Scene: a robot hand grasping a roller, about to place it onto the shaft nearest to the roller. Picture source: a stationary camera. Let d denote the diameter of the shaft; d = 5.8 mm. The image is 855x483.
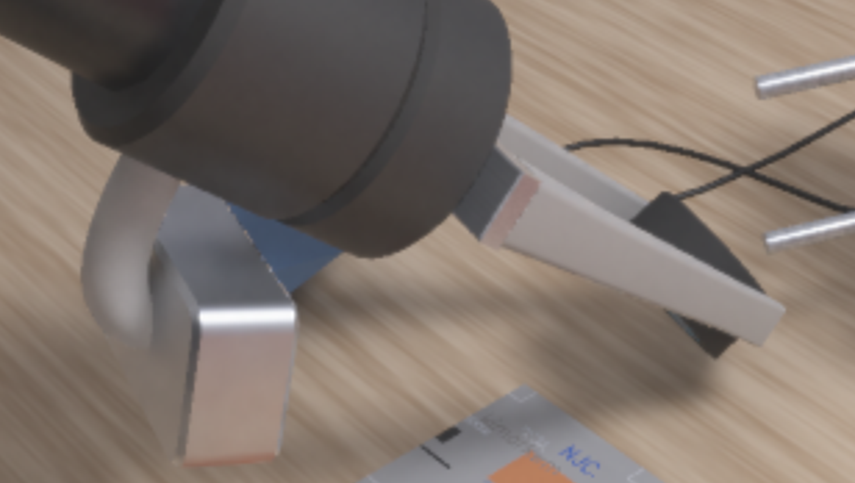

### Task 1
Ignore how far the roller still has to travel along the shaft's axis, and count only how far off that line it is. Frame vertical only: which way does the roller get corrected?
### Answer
Toward the bottom

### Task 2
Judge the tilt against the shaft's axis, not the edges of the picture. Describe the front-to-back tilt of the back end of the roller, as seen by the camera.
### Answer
Leaning away from the camera

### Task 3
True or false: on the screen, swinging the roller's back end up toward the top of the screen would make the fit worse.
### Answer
False

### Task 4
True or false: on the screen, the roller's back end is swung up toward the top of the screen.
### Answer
False

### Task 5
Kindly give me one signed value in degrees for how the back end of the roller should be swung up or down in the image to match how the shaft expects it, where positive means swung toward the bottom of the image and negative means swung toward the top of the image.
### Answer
-29.7°
